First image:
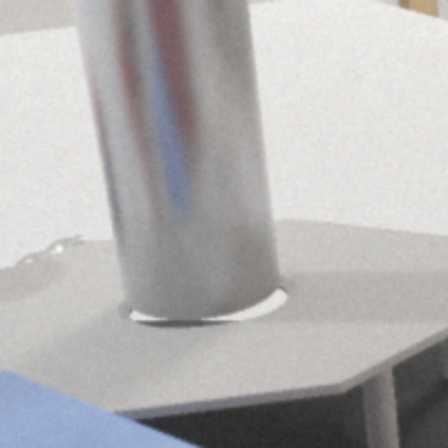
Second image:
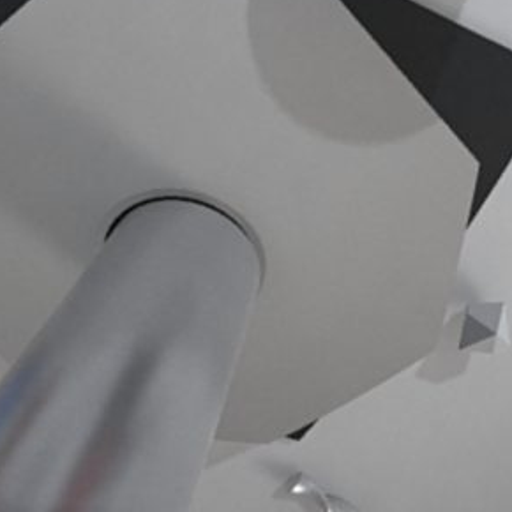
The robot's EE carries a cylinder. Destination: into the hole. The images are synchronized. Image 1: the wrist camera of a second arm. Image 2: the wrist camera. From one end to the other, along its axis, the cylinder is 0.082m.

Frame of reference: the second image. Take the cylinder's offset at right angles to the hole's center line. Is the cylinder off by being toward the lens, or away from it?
Toward the lens, 1 mm.

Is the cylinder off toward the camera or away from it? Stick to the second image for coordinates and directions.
toward

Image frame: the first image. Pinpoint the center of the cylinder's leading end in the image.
(202, 287)

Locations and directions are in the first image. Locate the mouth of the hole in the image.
(208, 298)

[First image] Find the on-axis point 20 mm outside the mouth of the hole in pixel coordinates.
(191, 188)

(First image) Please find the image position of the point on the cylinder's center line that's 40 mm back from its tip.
(170, 64)

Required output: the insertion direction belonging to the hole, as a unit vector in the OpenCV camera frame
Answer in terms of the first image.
[0.08, 0.89, 0.45]

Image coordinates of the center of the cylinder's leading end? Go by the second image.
(182, 266)

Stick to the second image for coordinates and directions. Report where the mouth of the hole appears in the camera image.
(177, 263)

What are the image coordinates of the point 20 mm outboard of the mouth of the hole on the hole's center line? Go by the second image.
(160, 326)

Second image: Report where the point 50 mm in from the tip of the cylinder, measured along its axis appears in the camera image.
(84, 456)

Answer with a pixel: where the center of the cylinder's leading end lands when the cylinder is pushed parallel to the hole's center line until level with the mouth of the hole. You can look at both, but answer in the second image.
(184, 261)

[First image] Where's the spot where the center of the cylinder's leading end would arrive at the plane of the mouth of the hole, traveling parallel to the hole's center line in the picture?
(204, 296)

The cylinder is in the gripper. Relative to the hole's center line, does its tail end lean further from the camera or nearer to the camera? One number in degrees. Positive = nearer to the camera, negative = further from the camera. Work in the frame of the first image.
+7

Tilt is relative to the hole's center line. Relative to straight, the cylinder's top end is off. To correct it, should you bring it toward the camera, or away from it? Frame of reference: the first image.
away
